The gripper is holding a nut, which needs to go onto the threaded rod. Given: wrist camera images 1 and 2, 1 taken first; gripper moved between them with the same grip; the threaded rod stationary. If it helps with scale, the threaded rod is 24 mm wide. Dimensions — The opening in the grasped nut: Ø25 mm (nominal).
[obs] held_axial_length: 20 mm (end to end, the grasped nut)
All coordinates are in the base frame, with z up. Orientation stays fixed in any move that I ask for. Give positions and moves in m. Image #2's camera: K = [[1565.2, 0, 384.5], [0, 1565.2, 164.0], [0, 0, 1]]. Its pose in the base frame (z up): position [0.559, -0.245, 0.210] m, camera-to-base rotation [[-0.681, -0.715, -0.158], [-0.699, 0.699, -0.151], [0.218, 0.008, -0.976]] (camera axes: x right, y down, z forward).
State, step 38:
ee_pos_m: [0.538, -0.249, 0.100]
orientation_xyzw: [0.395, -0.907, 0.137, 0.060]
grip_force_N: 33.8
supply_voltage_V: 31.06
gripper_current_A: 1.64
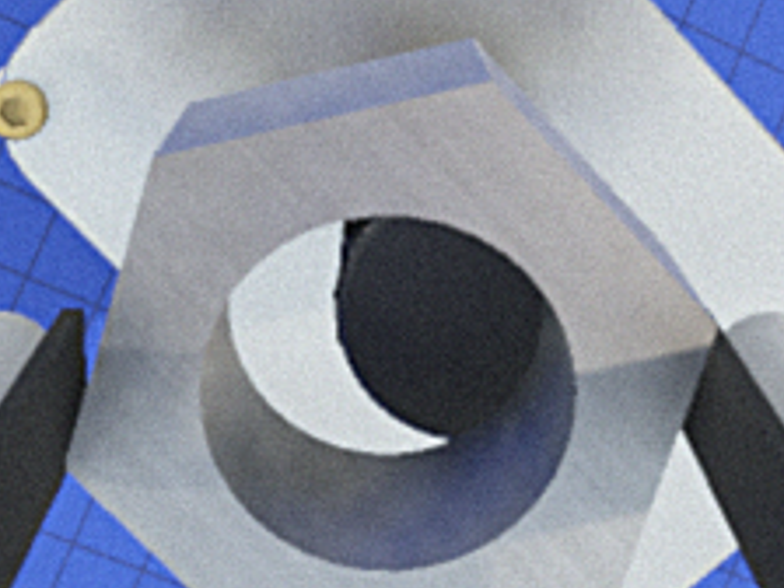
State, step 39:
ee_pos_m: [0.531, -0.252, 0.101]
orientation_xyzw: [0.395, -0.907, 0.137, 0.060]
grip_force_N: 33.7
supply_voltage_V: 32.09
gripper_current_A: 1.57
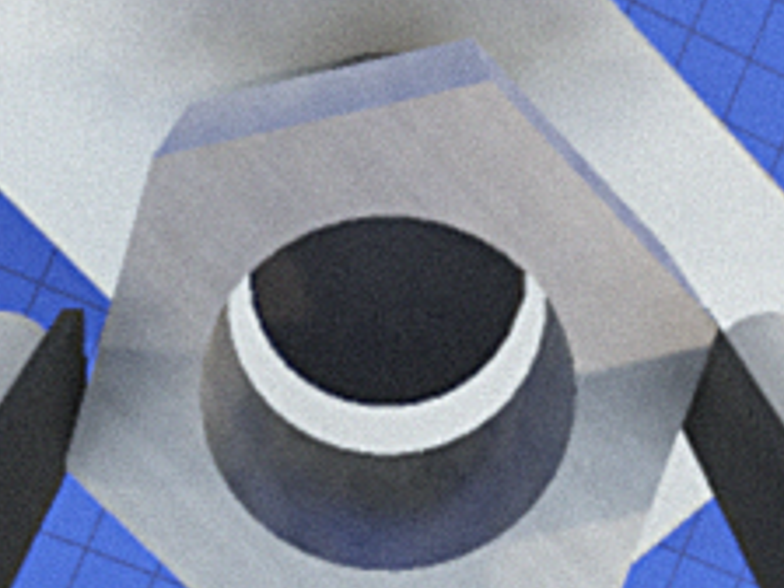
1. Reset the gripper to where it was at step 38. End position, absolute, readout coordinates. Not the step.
[0.538, -0.249, 0.100]

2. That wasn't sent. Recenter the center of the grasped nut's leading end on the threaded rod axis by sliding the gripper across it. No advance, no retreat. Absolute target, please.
[0.531, -0.252, 0.101]
